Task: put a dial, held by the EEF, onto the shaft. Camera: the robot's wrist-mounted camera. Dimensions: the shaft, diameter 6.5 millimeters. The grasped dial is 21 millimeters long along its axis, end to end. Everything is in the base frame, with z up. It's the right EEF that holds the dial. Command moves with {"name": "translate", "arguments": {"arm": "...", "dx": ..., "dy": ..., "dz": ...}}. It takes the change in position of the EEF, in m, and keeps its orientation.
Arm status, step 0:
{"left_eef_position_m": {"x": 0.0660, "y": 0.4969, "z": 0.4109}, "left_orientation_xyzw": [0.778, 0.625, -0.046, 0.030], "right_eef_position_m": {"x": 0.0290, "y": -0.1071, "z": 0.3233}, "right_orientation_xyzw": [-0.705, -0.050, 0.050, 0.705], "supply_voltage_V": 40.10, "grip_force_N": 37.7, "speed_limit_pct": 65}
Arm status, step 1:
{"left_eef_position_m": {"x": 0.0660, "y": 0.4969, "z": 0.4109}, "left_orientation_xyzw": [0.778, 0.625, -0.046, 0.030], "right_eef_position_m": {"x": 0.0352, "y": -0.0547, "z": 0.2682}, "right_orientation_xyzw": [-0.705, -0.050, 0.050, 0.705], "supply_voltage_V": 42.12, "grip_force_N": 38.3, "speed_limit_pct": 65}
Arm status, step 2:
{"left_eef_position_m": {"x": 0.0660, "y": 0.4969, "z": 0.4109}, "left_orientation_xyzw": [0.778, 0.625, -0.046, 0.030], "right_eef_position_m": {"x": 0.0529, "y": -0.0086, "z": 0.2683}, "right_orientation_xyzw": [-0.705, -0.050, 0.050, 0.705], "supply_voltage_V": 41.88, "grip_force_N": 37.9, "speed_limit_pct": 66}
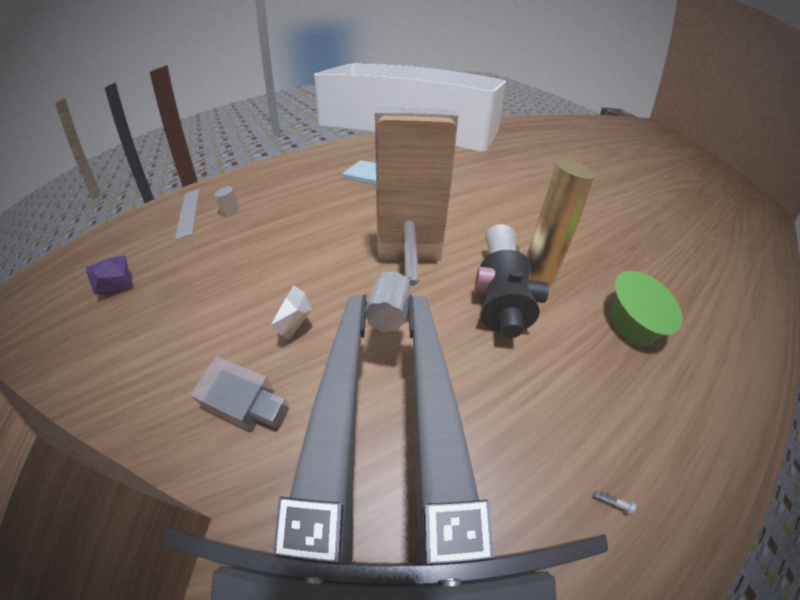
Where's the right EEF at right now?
{"x": 0.0529, "y": -0.0086, "z": 0.2683}
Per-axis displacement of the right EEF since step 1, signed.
{"x": 0.0177, "y": 0.0461, "z": 0.0001}
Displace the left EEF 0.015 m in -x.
{"name": "translate", "arguments": {"arm": "left", "dx": -0.0150, "dy": 0.0000, "dz": 0.0000}}
